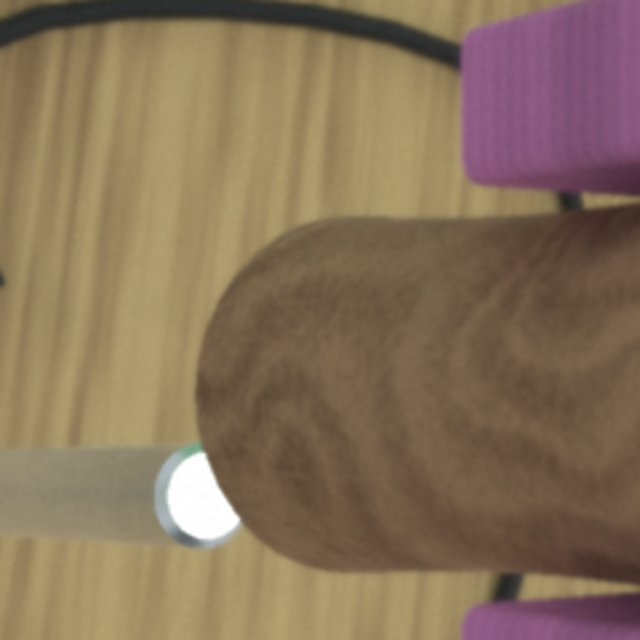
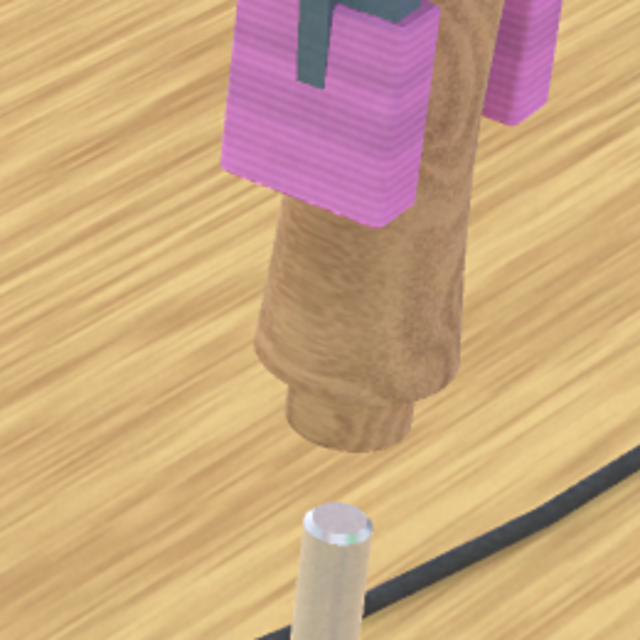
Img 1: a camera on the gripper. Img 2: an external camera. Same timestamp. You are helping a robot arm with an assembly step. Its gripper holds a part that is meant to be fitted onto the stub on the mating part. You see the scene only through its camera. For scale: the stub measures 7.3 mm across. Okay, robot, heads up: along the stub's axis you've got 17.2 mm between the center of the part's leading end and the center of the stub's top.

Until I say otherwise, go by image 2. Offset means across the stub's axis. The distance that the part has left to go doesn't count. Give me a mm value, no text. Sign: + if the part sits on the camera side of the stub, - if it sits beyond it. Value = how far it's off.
7.0

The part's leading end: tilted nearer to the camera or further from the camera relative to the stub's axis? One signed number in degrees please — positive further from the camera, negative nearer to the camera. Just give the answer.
-2

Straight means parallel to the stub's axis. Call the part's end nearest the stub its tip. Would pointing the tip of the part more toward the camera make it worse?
Yes
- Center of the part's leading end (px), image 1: (289, 393)
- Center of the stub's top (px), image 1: (208, 495)
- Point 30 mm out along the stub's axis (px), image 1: (442, 498)
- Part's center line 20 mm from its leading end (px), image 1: (471, 393)
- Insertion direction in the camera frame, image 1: [-0.59, 0.08, 0.80]
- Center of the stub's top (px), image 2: (339, 518)
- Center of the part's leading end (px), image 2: (347, 419)
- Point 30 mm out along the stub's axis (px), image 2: (368, 276)
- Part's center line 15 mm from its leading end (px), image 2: (364, 292)
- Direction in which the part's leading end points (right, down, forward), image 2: [-0.07, 0.86, 0.51]
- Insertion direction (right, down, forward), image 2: [-0.06, 0.84, 0.54]
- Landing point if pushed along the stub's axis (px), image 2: (331, 556)
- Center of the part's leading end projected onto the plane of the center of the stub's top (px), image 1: (169, 402)

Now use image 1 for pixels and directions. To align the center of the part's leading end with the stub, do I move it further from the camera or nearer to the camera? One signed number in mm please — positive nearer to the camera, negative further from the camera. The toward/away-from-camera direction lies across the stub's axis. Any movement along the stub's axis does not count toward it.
-2.8

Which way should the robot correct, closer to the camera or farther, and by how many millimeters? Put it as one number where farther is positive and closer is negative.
+2.8 mm
